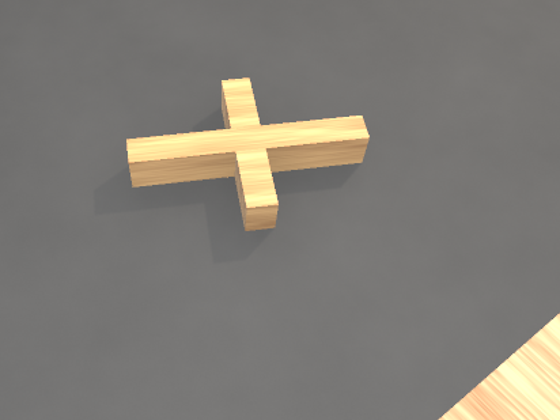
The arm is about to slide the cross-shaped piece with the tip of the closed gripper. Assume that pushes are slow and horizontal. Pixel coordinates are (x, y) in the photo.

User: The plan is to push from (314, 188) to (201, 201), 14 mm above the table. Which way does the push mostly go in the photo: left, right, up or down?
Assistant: left

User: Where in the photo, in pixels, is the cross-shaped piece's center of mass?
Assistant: (247, 151)

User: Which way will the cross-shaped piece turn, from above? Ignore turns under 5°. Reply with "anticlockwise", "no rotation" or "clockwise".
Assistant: clockwise
